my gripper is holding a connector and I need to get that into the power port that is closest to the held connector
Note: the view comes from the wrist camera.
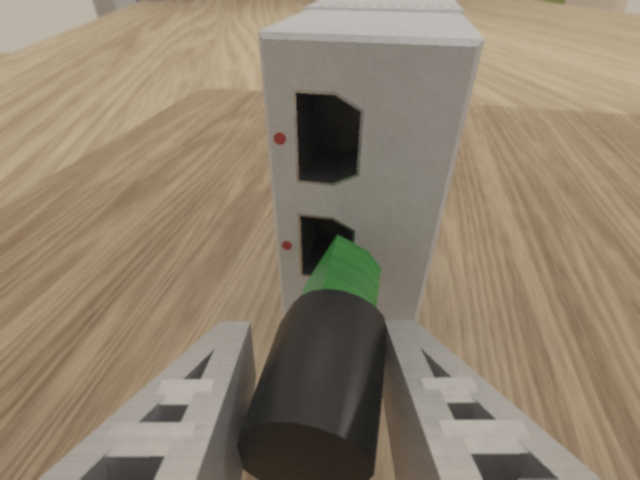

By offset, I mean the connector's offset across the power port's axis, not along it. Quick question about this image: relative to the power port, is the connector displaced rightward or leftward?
It's displaced rightward.
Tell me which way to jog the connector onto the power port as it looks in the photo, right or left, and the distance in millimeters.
Left, 4.2 millimeters
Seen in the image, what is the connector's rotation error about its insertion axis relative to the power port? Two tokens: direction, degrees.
clockwise 25
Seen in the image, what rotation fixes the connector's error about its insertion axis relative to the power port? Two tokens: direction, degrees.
anticlockwise 25
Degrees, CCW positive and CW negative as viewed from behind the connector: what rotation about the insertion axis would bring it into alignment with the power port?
25°
